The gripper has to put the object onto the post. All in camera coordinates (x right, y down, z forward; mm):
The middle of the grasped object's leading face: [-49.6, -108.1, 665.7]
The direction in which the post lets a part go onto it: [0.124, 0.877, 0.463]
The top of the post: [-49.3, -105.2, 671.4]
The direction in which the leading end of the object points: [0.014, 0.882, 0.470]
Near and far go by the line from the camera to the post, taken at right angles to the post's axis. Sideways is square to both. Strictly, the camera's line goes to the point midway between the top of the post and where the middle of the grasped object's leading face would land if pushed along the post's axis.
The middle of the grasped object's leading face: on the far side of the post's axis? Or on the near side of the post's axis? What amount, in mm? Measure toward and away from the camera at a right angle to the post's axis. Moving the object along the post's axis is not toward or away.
3.7 mm to the near side
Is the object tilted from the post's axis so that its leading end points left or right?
left
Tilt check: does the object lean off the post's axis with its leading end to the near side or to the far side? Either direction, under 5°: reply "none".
none
